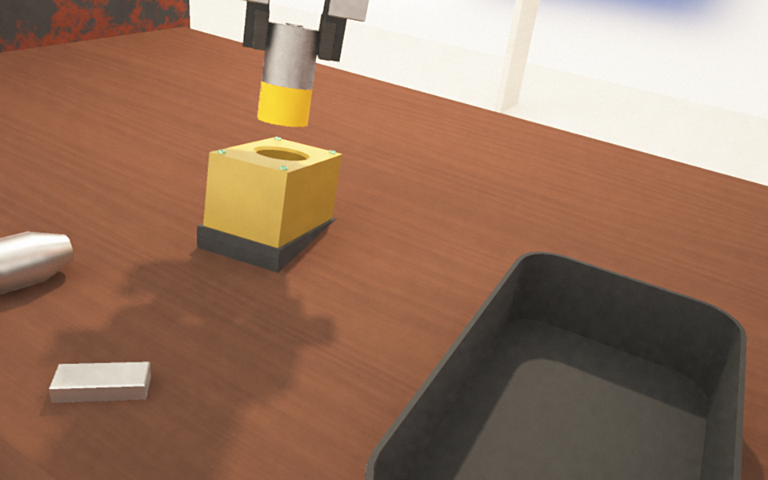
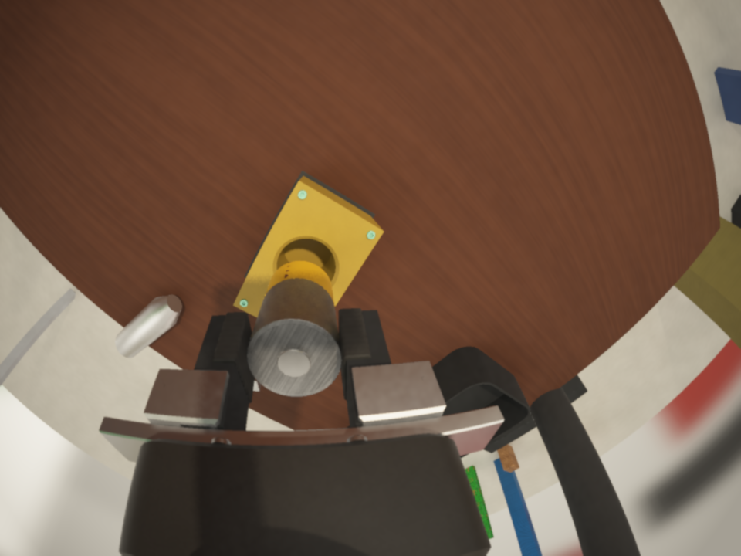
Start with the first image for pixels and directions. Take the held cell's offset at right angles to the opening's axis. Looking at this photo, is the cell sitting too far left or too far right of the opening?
It's sitting too far left.
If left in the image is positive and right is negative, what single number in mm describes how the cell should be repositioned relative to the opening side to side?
-2.0 mm
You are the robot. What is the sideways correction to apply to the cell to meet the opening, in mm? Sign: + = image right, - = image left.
+2.0 mm
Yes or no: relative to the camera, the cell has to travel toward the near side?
No
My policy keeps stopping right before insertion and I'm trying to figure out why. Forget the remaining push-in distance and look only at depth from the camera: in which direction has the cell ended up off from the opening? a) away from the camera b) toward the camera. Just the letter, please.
b
